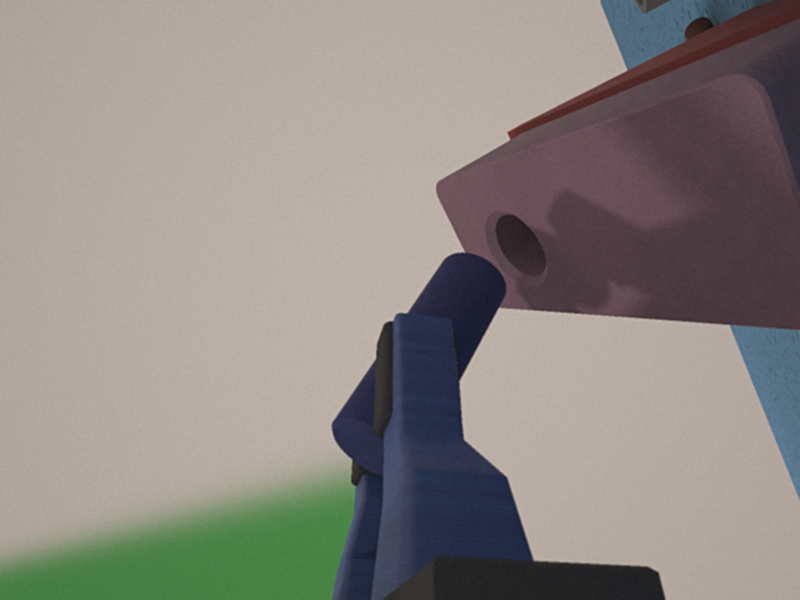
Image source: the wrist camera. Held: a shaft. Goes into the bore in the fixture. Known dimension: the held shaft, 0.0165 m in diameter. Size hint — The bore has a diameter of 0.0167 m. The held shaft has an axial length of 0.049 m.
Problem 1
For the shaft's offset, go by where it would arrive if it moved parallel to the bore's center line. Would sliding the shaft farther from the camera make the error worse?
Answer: Yes

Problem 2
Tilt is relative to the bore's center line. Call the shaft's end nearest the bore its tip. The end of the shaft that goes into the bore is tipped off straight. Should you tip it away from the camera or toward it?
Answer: toward

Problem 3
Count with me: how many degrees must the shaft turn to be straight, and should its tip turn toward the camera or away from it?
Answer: 19 degrees, toward the camera.

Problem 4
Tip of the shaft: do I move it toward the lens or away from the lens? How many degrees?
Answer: Toward the lens, 19°

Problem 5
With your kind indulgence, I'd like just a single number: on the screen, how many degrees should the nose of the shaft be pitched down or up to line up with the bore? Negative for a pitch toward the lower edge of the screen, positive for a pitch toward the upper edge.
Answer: -18°

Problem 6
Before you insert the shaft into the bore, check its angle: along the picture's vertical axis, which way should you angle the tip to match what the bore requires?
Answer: Down

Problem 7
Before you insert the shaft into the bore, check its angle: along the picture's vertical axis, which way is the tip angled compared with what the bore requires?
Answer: Up
